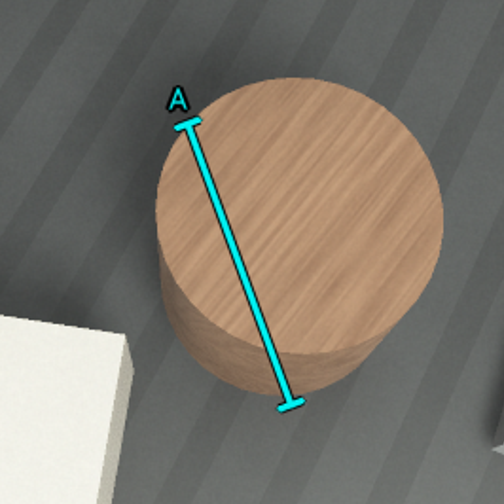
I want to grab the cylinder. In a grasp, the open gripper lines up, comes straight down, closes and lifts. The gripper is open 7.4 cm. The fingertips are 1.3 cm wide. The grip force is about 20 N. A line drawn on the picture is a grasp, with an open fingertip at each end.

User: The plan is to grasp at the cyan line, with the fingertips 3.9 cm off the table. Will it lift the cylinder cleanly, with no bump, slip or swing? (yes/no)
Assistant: yes
